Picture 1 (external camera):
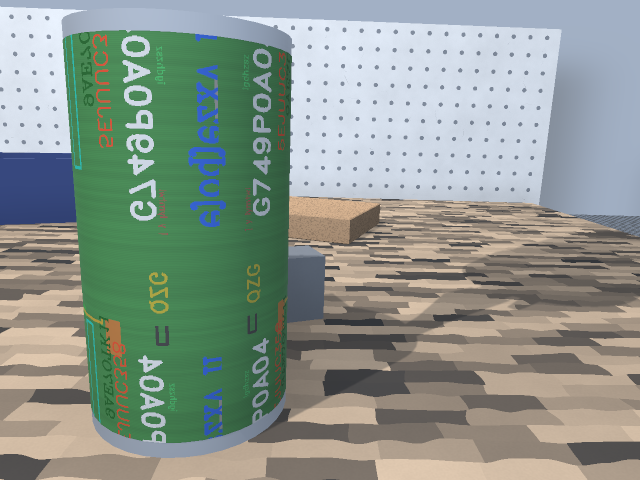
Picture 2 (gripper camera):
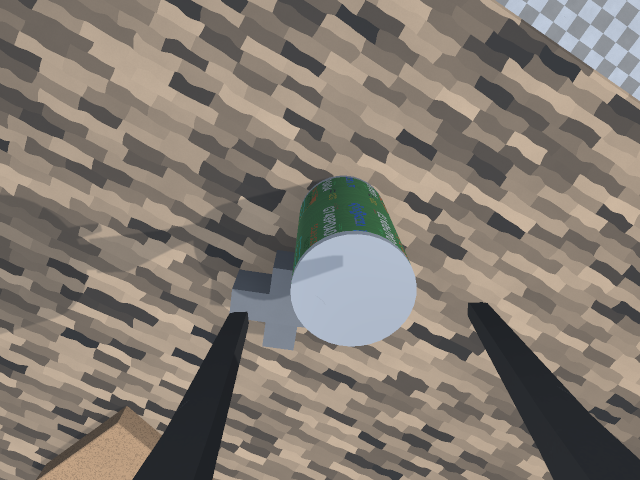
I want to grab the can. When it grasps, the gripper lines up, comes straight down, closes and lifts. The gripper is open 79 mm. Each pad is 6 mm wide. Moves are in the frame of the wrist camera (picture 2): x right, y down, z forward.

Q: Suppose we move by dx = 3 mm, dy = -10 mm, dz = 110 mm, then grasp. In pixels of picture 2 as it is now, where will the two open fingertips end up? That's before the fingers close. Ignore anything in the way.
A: (281, 270) and (414, 264)

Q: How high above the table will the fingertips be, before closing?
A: 86 mm

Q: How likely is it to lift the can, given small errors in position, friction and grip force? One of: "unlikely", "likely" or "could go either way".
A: likely
